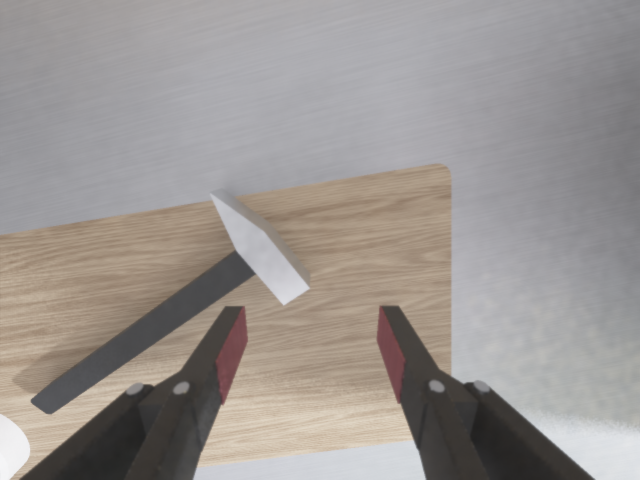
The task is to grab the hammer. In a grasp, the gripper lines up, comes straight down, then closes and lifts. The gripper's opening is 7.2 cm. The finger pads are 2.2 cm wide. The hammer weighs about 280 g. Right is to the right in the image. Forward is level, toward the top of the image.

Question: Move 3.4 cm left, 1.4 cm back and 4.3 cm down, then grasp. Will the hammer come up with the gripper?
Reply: No.
